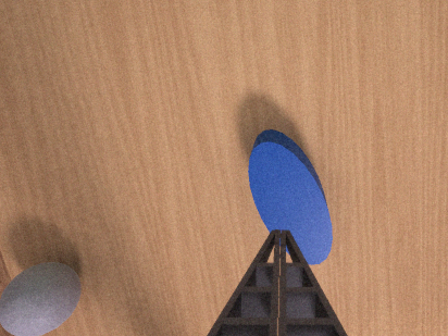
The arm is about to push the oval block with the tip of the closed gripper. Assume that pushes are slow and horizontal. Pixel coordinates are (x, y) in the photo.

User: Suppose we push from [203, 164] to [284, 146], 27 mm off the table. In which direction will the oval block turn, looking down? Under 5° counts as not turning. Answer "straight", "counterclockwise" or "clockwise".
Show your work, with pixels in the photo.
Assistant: In the photo, it goes mostly right.
The center of mass is at [291, 196].
The push's line passes above the center of mass.
Pushing right, above the center of mass, turns it clockwise.
Answer: clockwise
